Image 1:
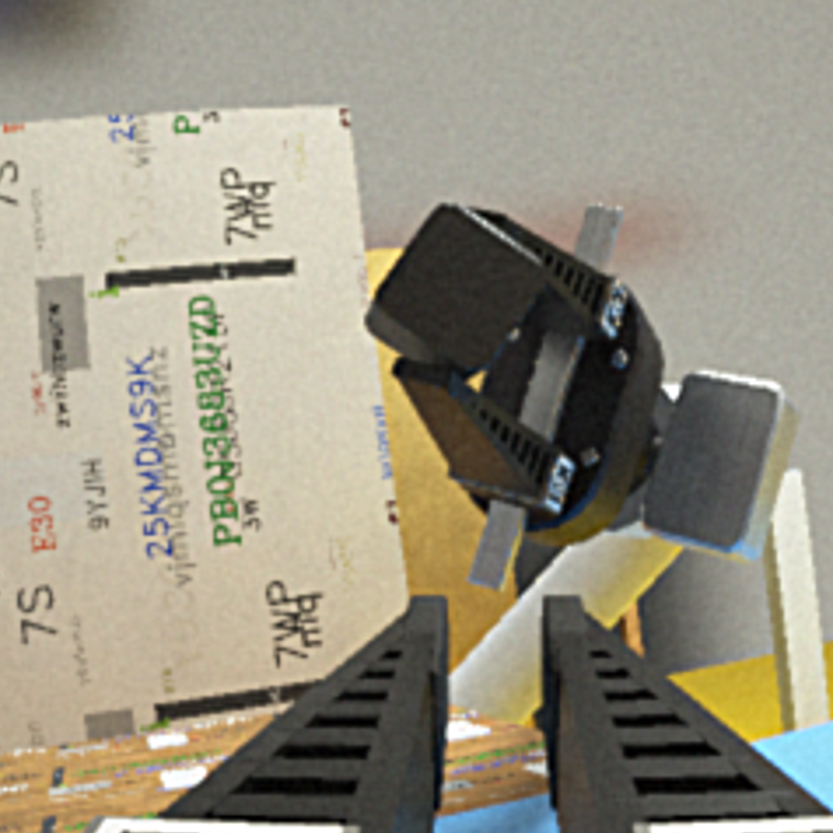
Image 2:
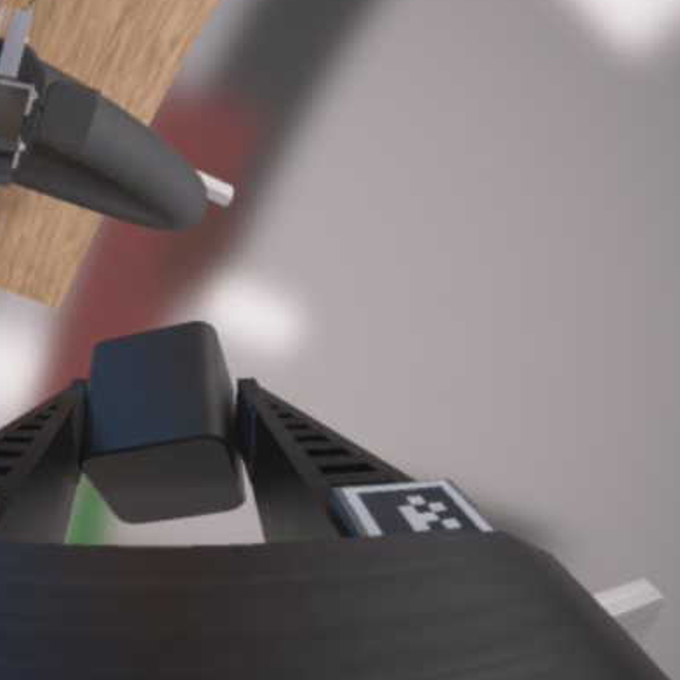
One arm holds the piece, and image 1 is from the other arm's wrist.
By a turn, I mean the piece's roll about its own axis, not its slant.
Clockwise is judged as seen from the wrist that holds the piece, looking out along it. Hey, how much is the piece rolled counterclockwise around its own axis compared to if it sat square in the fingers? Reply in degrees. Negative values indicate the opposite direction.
16

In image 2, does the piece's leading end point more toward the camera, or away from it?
Away

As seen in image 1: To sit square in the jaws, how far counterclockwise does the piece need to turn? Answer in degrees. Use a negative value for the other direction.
16
